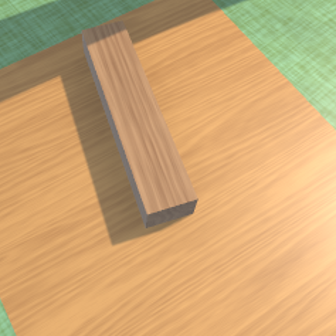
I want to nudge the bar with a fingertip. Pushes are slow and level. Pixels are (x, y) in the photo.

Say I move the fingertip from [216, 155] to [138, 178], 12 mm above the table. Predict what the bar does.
It slides, and turns clockwise by about 25° (seen from above).
